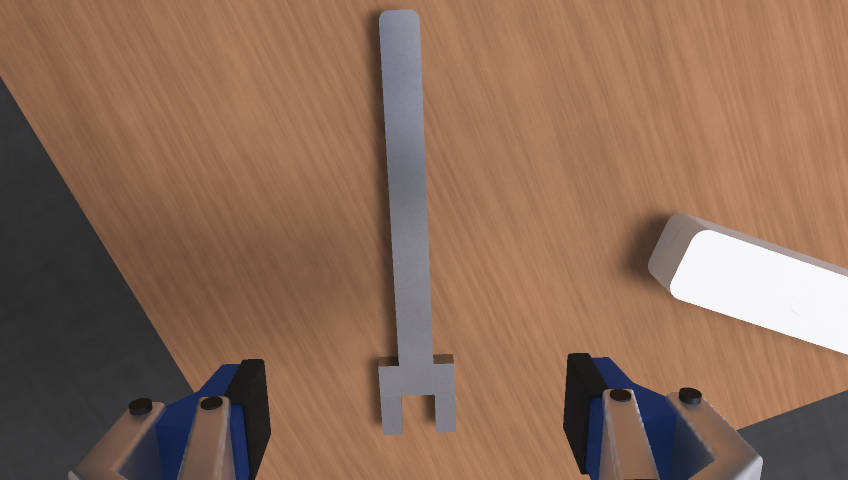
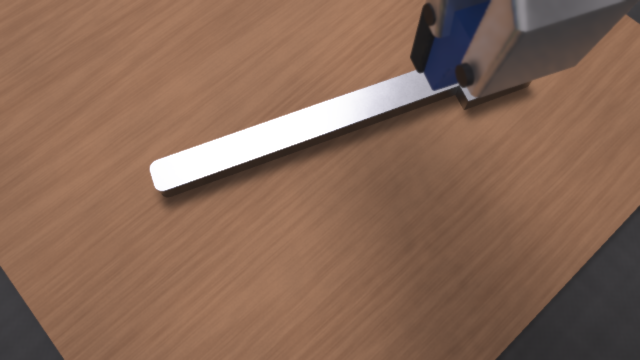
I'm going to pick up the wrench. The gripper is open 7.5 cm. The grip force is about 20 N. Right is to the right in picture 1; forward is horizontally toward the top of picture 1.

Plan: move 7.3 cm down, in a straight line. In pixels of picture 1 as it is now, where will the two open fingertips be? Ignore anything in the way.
(311, 289) and (519, 285)

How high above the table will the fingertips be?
2.3 cm

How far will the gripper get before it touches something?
All the way

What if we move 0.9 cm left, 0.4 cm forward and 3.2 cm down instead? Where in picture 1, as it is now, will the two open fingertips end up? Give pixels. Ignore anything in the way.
(260, 326) and (512, 322)
